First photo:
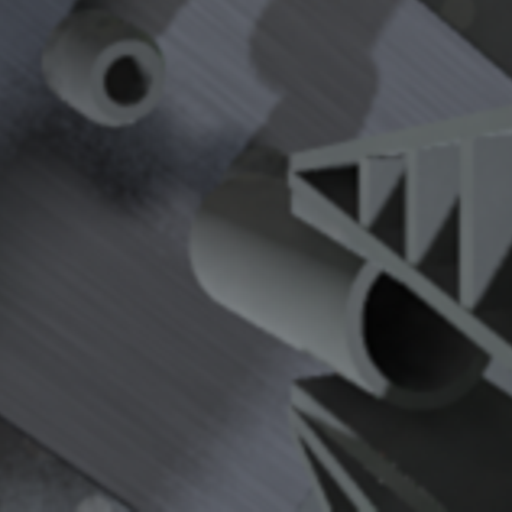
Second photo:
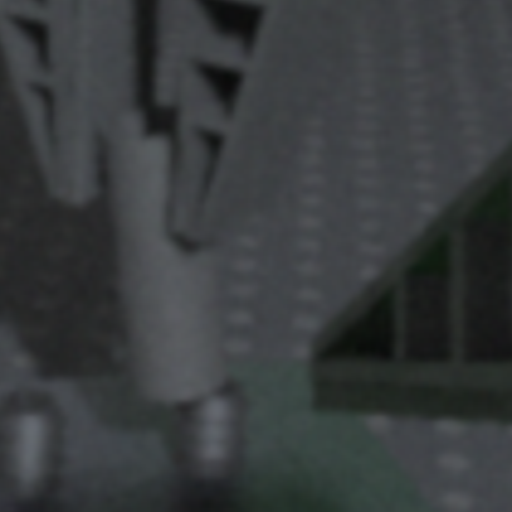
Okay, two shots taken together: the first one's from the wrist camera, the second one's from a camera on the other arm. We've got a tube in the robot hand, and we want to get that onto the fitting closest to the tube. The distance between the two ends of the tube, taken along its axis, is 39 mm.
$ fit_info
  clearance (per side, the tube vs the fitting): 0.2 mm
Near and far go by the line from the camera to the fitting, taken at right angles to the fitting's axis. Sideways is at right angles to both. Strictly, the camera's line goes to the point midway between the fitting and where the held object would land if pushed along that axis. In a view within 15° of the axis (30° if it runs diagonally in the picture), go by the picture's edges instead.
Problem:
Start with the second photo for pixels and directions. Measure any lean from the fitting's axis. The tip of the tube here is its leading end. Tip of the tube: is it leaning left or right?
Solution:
Right.

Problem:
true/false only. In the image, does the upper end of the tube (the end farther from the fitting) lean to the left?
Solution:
true

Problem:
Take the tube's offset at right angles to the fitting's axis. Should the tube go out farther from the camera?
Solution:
Yes

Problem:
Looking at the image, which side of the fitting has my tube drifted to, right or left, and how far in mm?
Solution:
Left, 5 mm

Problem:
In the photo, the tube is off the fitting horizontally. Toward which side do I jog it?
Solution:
The right side
